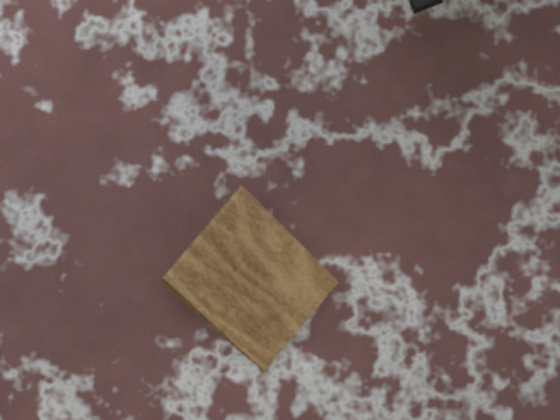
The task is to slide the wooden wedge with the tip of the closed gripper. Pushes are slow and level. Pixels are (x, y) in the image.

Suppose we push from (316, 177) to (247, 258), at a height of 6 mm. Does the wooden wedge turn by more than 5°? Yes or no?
No
